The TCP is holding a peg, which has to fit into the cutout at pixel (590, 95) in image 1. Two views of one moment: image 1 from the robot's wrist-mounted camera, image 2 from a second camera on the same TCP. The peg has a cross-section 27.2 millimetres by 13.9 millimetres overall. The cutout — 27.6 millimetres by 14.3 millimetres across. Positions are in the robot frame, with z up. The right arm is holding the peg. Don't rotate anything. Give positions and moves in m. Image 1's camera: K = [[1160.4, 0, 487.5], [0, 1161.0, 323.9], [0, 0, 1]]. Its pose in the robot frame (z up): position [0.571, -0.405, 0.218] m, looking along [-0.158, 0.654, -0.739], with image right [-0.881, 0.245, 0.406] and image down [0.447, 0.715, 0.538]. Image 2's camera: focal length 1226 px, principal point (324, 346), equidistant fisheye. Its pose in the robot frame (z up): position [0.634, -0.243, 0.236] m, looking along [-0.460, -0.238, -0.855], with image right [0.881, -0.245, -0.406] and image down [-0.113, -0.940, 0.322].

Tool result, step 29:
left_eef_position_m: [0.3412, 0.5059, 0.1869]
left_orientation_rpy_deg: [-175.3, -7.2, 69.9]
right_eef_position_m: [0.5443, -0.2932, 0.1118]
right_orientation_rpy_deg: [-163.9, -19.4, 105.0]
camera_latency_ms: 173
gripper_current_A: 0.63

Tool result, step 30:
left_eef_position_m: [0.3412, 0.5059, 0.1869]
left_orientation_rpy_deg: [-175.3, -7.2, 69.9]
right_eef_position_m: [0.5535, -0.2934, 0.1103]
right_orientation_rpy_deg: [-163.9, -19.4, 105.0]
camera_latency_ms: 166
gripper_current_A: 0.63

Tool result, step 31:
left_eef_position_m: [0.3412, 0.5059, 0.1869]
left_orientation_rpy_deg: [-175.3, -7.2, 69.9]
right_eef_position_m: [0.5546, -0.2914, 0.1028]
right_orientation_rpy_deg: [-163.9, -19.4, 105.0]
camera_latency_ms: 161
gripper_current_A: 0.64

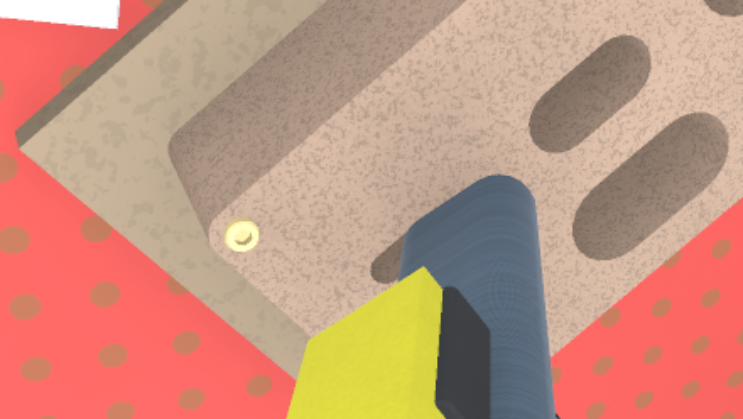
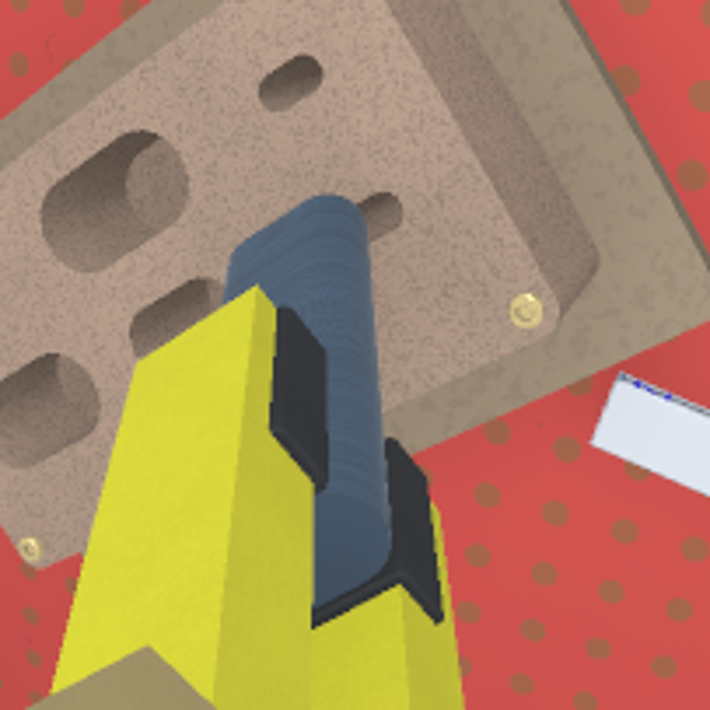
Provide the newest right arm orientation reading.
[-163.9, -19.4, 105.0]
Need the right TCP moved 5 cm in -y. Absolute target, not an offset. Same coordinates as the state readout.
[0.5546, -0.3414, 0.1028]
